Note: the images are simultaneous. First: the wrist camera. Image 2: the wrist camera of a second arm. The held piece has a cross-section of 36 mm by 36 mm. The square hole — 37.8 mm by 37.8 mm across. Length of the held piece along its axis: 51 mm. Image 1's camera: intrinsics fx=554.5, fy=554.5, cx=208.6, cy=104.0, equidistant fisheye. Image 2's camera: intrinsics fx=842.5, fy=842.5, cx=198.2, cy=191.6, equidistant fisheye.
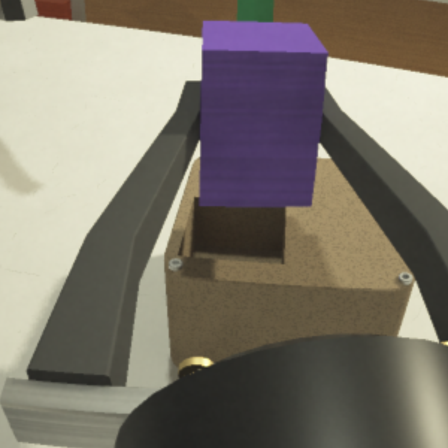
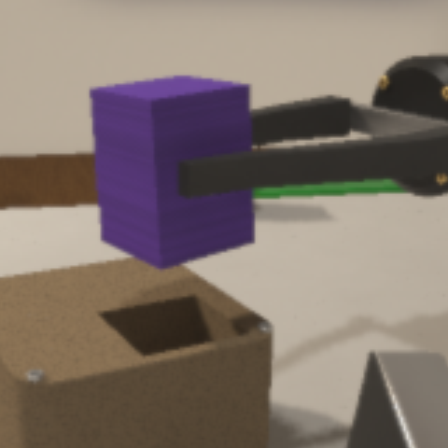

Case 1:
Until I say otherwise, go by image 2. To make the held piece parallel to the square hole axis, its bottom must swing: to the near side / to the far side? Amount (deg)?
Near side, 1°

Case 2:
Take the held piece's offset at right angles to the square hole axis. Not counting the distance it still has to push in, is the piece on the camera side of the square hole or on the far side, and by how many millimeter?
On the far side, 7.0 mm.

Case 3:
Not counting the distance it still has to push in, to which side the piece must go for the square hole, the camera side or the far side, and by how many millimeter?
To the camera side, 7.0 mm.

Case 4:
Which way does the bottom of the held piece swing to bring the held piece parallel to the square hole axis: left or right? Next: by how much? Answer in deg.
Left, 3°

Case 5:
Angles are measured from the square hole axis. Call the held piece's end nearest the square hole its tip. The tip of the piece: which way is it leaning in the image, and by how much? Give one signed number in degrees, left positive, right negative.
-3°

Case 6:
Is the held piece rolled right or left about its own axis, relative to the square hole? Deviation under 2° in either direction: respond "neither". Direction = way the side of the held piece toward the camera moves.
Right
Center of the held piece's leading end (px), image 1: (252, 179)
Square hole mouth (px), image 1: (235, 228)
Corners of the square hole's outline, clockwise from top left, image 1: (194, 196), (286, 203), (284, 264), (177, 255)
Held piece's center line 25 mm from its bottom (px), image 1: (256, 112)
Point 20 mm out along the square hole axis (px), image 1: (237, 184)
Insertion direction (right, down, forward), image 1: [0.00, 0.91, 0.42]
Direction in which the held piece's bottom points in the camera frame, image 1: [-0.02, 0.93, 0.37]
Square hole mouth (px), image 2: (171, 323)
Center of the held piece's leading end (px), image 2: (176, 242)
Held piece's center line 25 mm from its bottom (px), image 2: (172, 167)
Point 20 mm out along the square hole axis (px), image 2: (171, 265)
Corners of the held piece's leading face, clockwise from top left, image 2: (101, 241), (190, 218), (254, 242), (161, 270)
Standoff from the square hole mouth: 25.6 mm
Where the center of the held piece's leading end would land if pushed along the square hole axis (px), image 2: (176, 314)
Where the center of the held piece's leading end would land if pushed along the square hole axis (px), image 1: (249, 236)

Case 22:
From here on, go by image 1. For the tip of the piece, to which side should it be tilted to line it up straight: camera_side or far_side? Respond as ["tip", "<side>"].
["tip", "far_side"]

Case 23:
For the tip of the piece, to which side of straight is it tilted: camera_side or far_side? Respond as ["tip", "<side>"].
["tip", "camera_side"]
